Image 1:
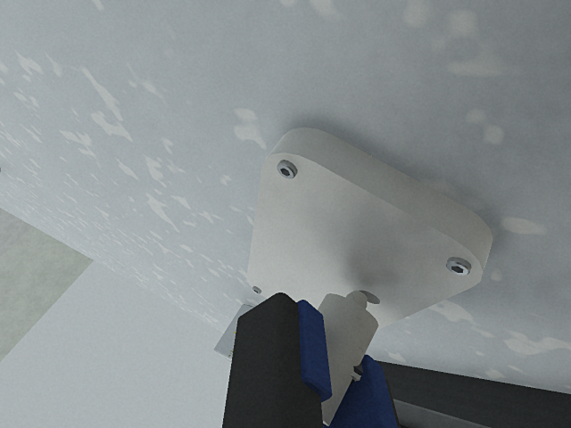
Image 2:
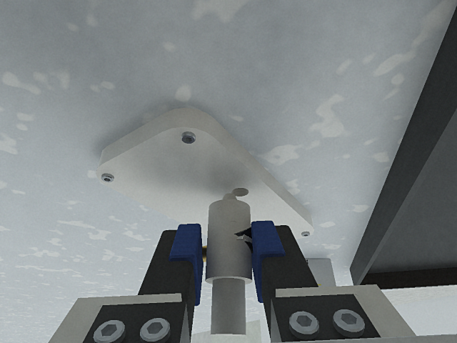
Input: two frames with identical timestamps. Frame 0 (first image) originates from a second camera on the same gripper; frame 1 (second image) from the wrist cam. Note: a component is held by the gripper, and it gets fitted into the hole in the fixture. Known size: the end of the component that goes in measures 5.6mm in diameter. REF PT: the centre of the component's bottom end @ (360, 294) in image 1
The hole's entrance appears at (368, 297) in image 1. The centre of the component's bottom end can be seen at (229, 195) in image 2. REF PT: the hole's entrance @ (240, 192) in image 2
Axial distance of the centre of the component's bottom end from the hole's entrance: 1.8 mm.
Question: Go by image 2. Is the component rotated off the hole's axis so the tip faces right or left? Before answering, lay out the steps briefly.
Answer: Tip at (229, 195)
30 mm back along its center line: (228, 283)
If it were straight, that would be at (231, 282)
The difference has a component of 2.8 px left
At about 3.28 px/mm, that's 2.8 / 3.28 = 0.9 mm
Its tail end leans asin(0.9 / 30) = 2° that way, so its tip points right
So: right

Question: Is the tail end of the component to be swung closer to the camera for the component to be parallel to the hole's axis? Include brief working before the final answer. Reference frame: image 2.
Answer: If it were straight, the component would be seen about 61° from end-on
It's seen about 63° from end-on
Its tail end leans 63 - 61 = 2° farther from the camera, so its tip points closer to the camera
So: yes

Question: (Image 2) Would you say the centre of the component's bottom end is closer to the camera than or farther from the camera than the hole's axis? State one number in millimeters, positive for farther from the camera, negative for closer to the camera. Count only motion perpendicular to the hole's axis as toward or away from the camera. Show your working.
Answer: Image 2: tip at (229, 195), hole at (240, 192)
Image 1: tip at (360, 294), hole at (368, 297)
Let g be the gap along the axis, d the offset away from image 2's camera, and s the offset to the right in image 2
s ≈ -3.9 mm
In image 2 it looks 1.0 mm out along the axis: 0.87 g + 0.5 d + 0.01 s = 1.0
In image 1 it looks -2.1 mm across the axis (right is positive): -0.69 d + 0.73 s = -2.1
Solving: g = 1.8 mm, d = -1.1 mm
So: -1.1
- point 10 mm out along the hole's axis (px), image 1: (352, 331)
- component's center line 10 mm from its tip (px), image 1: (341, 328)
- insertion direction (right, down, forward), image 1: [0.50, -0.74, 0.45]
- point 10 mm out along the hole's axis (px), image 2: (241, 217)
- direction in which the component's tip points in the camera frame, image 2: [0.01, -0.85, 0.53]
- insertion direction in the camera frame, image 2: [-0.02, -0.83, 0.56]
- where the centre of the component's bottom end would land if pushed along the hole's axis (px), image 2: (229, 191)
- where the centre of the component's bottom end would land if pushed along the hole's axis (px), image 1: (362, 288)
